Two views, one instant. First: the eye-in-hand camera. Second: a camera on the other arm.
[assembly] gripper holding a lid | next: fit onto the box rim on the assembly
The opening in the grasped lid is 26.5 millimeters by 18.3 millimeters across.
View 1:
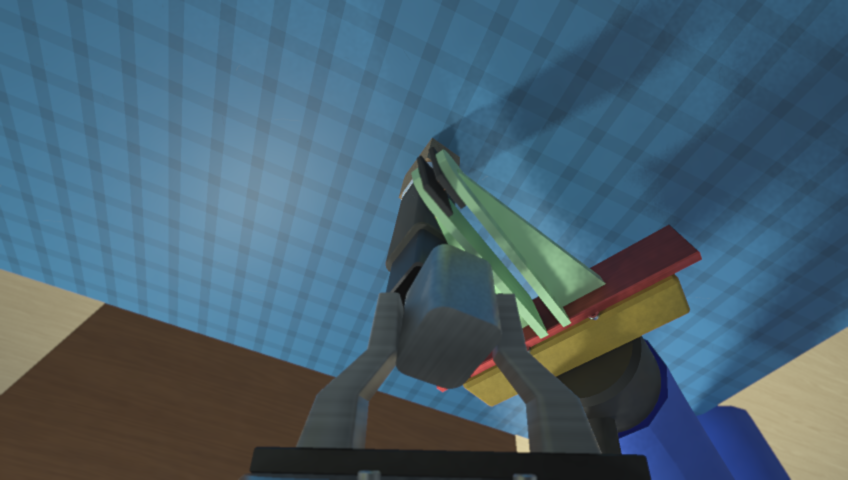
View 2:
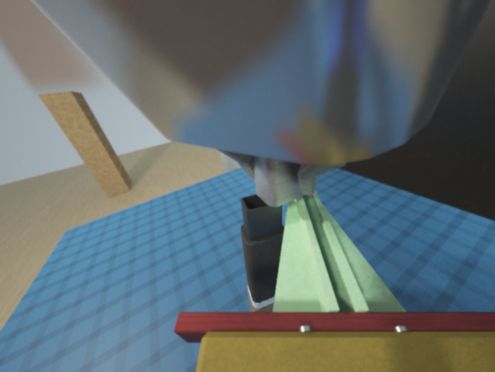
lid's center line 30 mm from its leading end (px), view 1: (446, 350)
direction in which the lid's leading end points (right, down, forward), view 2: [0.09, 0.88, 0.47]
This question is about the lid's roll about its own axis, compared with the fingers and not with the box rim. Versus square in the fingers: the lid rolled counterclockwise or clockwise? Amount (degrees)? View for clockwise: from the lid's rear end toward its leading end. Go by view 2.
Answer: clockwise, 27°
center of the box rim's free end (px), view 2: (261, 199)
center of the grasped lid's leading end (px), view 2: (282, 192)
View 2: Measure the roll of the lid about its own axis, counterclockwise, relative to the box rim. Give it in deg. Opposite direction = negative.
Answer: 9
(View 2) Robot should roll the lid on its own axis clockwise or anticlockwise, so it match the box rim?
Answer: clockwise
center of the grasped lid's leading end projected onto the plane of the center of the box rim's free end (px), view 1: (447, 275)
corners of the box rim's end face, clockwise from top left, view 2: (239, 197), (273, 190), (283, 202), (246, 211)
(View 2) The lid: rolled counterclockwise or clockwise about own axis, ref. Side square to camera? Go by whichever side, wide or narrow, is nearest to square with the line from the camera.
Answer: counterclockwise
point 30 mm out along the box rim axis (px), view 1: (410, 353)
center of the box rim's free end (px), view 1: (416, 292)
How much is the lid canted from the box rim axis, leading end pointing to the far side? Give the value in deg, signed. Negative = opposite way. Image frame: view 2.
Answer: 1
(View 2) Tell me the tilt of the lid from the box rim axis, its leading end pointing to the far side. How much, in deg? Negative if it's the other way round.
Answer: 1
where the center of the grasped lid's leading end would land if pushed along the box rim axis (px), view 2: (282, 198)
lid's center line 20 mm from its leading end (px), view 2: (282, 162)
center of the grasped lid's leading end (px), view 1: (447, 284)
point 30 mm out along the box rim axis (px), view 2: (258, 156)
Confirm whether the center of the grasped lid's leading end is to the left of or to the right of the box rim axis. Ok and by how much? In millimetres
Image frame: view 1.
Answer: right, 11.0 mm
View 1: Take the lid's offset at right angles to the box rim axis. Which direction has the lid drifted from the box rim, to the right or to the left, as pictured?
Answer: It has drifted to the right.
